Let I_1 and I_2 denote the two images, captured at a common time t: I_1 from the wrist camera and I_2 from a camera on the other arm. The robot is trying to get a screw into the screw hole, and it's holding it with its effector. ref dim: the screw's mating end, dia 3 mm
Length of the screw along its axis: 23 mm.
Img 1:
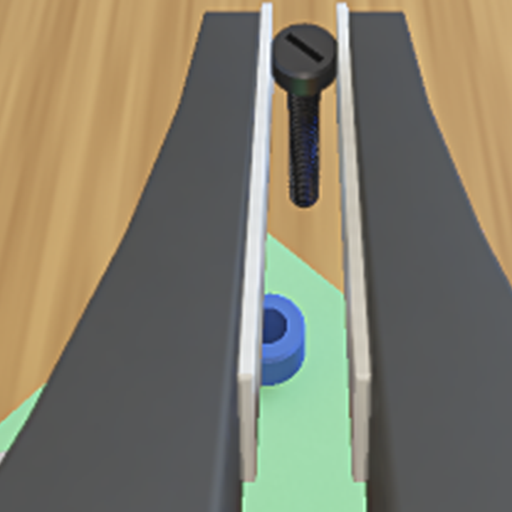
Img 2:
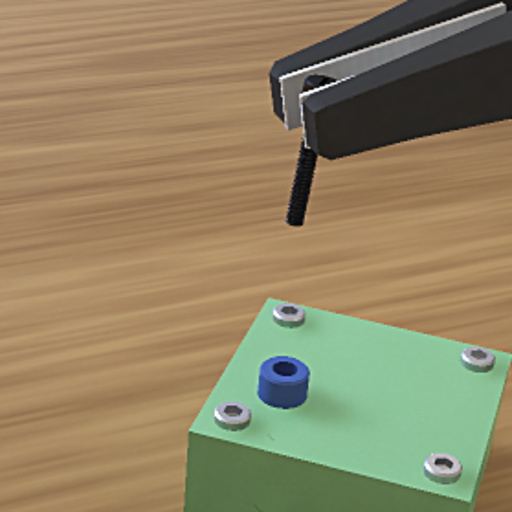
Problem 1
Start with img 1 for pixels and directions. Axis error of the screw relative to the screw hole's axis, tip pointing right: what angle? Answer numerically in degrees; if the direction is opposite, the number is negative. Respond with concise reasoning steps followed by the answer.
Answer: Tip at (304, 195)
20 mm back along its center line: (304, 71)
If it were straight, that would be at (304, 51)
The difference has a component of 0.6 px left
At about 11.79 px/mm, that's 0.6 / 11.79 = 0.1 mm
Its upper end leans asin(0.1 / 20) = 0° that way
=> 0
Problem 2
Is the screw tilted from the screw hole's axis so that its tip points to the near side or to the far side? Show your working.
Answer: Tip at (304, 195)
20 mm back along its center line: (304, 71)
If it were straight, that would be at (304, 51)
The difference has a component of 18.6 px to the near side
At about 8.81 px/mm, that's 18.6 / 8.81 = 2.1 mm
Its upper end leans asin(2.1 / 20) = 6° that way, so its tip points to the far side
=> far side
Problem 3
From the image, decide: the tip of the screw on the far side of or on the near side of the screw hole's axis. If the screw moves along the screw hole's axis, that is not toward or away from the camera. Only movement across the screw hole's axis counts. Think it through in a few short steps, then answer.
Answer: Img 1: tip at (304, 195), screw hole at (267, 325)
Img 2: tip at (294, 222), screw hole at (285, 368)
Let g be the gap along the axis, d the offset away from img 1's camera, and s the offset to the right in img 1
s ≈ 4.0 mm
In img 1 it looks 11.4 mm out along the axis: 0.5 g + 0.86 d - 0.03 s = 11.4
In img 2 it looks 22.8 mm out along the axis: 0.83 g - 0.29 d + 0.48 s = 22.8
Solving: g = 24.8 mm, d = -1.0 mm
=> near side
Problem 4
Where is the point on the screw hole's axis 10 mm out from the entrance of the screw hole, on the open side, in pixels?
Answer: (266, 274)
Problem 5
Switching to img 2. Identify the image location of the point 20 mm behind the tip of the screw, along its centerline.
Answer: (319, 102)
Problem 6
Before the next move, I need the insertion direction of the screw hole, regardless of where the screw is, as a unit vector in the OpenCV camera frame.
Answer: [-0.09, 0.81, 0.58]
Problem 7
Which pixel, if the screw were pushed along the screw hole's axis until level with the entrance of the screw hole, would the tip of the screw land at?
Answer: (280, 354)
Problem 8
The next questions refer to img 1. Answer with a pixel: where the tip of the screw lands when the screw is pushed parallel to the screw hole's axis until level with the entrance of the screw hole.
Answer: (304, 334)
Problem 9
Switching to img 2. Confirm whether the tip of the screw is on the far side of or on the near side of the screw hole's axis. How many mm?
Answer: far side, 4.0 mm
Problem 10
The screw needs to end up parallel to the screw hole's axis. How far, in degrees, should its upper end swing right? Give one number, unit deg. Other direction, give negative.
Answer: -5
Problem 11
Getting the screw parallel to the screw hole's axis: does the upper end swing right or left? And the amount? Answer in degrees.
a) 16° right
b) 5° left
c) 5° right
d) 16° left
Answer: b
